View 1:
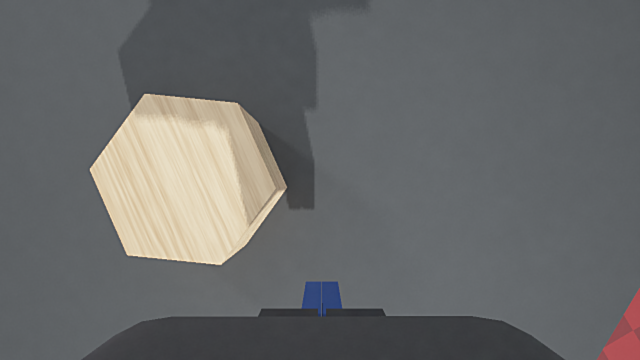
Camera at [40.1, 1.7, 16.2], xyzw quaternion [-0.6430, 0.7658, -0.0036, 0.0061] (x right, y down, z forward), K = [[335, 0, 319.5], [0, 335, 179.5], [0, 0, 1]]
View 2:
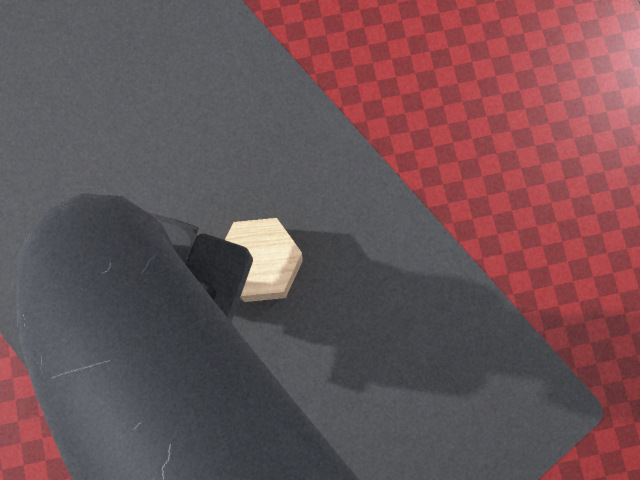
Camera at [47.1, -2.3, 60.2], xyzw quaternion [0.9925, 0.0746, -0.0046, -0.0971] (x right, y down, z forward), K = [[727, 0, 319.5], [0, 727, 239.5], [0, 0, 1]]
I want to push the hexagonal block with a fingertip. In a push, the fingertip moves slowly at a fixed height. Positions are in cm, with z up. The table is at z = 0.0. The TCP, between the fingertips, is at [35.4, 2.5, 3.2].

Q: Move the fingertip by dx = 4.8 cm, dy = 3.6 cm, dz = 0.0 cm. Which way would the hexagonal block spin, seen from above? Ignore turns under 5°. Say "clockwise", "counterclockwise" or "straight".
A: straight

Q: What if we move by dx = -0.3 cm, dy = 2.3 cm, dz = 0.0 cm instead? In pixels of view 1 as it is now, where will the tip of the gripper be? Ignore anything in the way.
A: [264, 325]

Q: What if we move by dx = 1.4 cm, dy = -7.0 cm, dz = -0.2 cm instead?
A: [491, 239]

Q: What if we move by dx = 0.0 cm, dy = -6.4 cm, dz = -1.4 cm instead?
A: [469, 270]

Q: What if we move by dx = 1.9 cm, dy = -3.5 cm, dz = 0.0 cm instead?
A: [403, 243]
